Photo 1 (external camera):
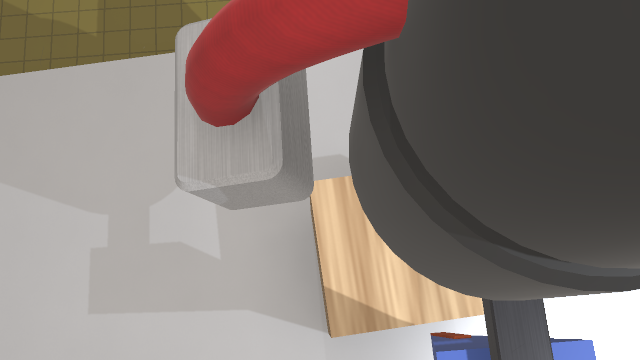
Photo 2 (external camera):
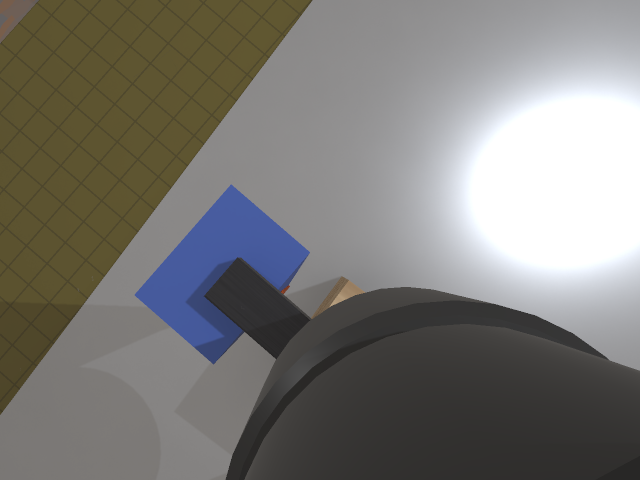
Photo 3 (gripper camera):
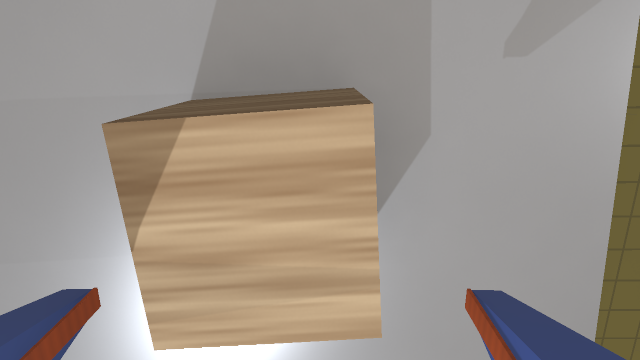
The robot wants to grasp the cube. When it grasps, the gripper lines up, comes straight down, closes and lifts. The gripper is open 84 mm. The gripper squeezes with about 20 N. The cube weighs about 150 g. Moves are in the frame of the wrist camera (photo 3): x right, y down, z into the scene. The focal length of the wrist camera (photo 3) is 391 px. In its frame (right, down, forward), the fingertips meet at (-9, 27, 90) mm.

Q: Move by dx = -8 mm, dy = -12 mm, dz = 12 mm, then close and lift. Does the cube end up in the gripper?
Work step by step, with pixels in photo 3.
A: Open fingertips: (94, 235) and (418, 235)
Their height above the table: 59 mm
Way in: clear.
The fingers overlap it by 4 mm from their tips.
Width at the pads: 62 mm
Once gripped, the pads press on it head-on.
Weight: about 150 g
Center of mass: (269, 198), 2 mm horizontally from the middle of where it's gripped
The pads can hold that.
Answer: Yes.
